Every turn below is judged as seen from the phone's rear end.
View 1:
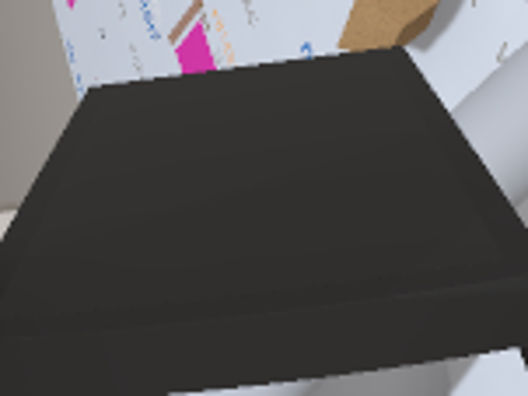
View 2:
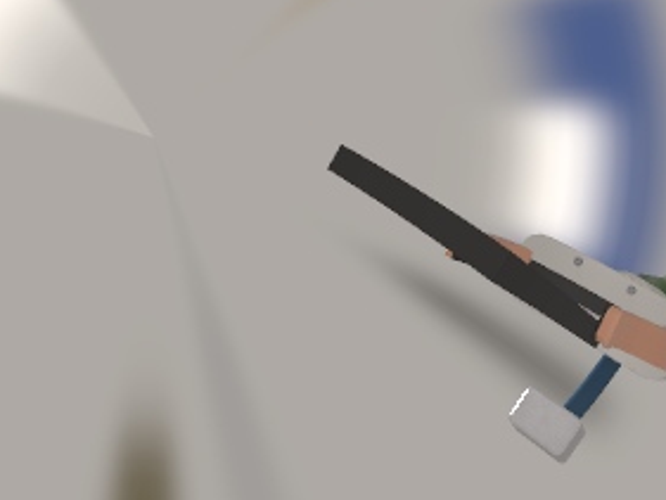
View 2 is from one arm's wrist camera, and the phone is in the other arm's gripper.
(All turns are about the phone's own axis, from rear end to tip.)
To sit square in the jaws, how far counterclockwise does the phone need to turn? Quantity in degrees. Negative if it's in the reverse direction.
-7.7
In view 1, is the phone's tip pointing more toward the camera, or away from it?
away
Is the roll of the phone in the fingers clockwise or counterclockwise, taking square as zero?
counterclockwise
